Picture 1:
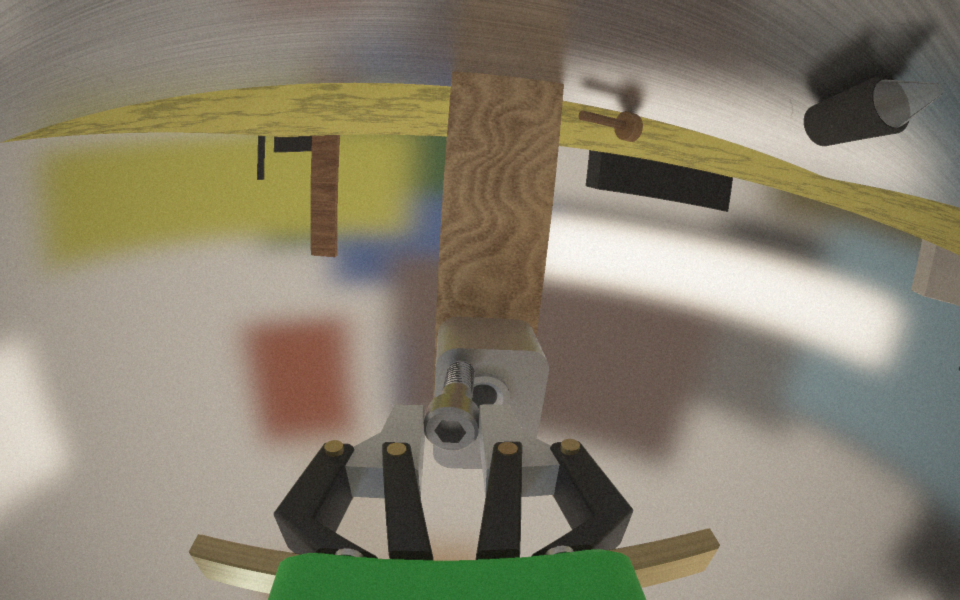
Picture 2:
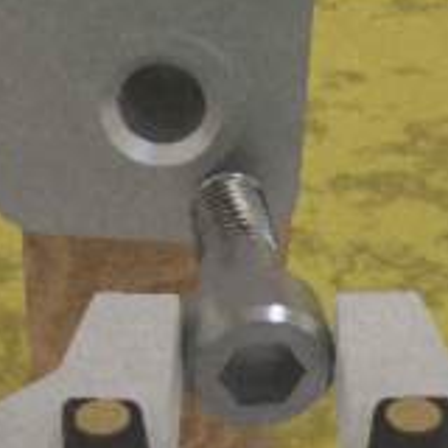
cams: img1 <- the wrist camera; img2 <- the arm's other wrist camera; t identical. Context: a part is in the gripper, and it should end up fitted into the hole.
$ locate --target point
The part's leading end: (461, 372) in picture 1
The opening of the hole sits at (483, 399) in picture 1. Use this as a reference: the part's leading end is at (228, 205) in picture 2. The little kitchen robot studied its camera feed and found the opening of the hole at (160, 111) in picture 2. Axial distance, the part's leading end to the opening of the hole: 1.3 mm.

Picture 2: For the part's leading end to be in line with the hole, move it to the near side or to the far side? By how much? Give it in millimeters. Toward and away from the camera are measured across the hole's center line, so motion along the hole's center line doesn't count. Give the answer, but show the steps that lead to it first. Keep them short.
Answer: Picture 2: tip at (228, 205), hole at (160, 111)
Picture 1: tip at (461, 372), hole at (483, 399)
Let g be the gap along the axis, d the offset away from picture 2's camera, and s the offset to the right in picture 2
s ≈ 9.5 mm
In picture 2 it looks 10.1 mm out along the axis: 0.42 g + 0.9 d - 0.07 s = 10.1
In picture 1 it looks -10.5 mm out along the axis: 0.55 g - 0.81 d - 0.21 s = -10.5
Solving: g = 1.3 mm, d = 11.4 mm
Answer: 11.4 mm to the near side
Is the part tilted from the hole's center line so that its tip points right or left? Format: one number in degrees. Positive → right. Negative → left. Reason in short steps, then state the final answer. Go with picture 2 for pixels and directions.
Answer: Tip at (228, 205)
30 mm back along its center line: (256, 348)
If it were straight, that would be at (223, 348)
The difference has a component of 33.1 px right
At about 9.83 px/mm, that's 33.1 / 9.83 = 3.4 mm
Its tail end leans asin(3.4 / 30) = 7° that way, so its tip points left
Answer: -7
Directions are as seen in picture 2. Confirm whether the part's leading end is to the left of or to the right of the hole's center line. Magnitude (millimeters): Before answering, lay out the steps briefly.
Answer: Tip at (228, 205), hole at (160, 111)
Gap along the axis ≈ 1.3 mm
Pushed straight in, it lands at (228, 200)
Its miss has a component of 77.0 px right
Scale that way ≈ 8.1 px/mm
Offset = 77.0 / 8.1 = 9.5 mm
Answer: 9.5 mm right
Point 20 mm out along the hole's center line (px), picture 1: (487, 432)
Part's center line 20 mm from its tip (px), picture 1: (455, 403)
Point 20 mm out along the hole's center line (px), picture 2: (146, 190)
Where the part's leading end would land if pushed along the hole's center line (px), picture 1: (461, 370)
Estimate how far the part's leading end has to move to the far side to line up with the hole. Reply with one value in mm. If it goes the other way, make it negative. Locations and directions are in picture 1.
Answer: 13.1
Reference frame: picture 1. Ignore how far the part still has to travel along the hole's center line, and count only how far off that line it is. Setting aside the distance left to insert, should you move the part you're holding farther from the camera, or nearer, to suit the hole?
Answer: Farther
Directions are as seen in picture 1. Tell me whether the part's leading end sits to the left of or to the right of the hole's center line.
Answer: Left
